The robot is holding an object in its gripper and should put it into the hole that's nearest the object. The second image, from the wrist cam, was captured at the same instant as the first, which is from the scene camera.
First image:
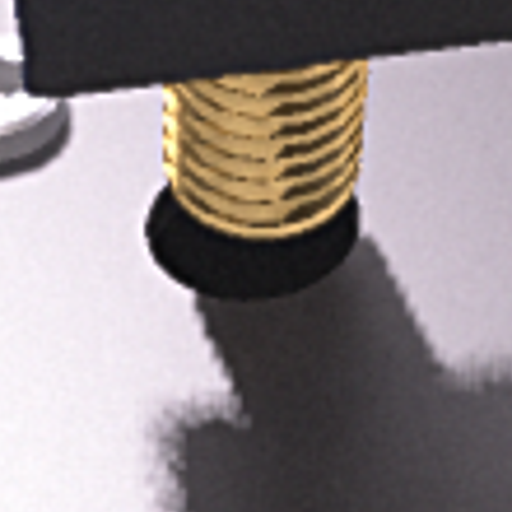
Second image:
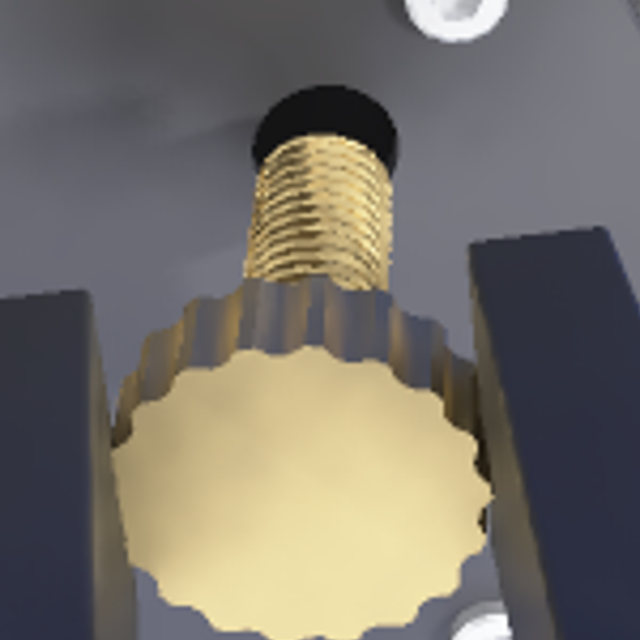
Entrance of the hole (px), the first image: [253, 223]
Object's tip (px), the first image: [261, 165]
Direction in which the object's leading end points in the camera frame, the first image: [-0.07, 0.73, 0.69]
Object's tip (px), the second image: [323, 188]
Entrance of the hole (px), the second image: [325, 150]
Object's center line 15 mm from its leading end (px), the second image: [310, 346]
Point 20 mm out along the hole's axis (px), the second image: [353, 328]
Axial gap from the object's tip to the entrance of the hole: 3.5 mm
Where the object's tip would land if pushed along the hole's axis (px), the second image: [319, 159]
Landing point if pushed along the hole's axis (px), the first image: [267, 229]
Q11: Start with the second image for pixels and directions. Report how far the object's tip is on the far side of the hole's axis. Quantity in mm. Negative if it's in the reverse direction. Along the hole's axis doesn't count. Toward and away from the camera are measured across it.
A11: 0.5
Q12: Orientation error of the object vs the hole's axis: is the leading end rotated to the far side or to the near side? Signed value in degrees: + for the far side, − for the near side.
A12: -4.7
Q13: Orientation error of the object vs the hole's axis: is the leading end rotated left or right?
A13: Right
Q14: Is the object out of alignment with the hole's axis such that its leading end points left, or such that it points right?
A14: Right
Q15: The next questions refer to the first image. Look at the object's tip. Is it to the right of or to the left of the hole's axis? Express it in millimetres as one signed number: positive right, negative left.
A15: 0.5
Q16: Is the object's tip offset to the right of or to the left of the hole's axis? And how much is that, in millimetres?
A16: Right, 0.5 mm
